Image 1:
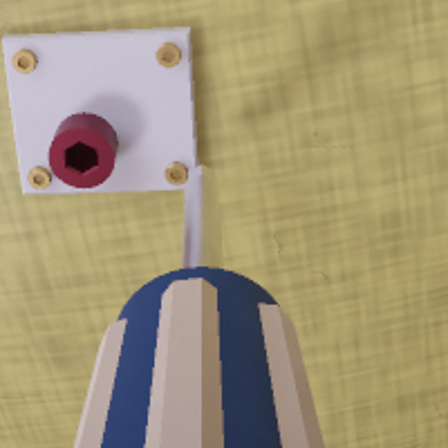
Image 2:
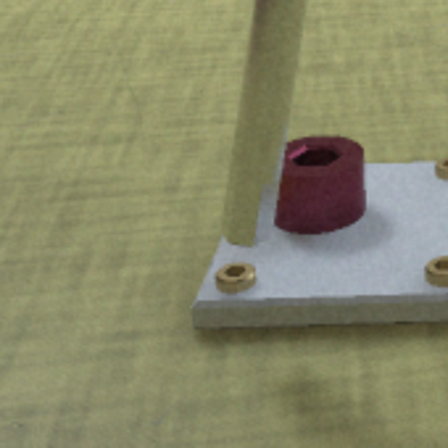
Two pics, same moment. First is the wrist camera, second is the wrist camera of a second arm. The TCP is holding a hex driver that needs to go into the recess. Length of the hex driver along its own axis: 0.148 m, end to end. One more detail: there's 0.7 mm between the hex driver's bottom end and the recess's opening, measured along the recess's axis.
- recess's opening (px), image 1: (81, 159)
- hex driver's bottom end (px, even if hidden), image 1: (201, 178)
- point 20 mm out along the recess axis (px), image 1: (70, 197)
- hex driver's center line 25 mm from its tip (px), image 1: (201, 211)
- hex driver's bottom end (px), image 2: (245, 236)
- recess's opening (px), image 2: (315, 155)
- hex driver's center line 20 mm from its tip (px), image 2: (264, 107)
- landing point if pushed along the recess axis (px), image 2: (245, 241)
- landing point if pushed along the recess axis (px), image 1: (201, 177)
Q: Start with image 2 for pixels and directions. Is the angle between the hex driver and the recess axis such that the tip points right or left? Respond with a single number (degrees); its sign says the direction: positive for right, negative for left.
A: -11
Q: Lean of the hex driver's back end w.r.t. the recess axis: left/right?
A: right
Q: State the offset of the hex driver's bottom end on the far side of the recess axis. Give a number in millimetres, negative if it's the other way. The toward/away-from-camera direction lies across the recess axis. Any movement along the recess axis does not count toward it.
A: -26.9
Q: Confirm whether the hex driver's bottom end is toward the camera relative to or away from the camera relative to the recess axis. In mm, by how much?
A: toward, 26.9 mm
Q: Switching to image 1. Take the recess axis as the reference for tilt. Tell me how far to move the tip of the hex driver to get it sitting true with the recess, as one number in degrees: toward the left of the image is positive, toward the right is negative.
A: 2°
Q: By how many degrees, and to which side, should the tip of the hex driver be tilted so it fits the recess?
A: 2° to the left
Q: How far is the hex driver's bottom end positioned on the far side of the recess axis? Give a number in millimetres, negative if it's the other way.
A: 0.9
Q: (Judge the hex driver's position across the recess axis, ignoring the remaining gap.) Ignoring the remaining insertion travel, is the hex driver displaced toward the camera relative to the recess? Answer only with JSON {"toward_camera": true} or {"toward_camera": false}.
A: {"toward_camera": false}
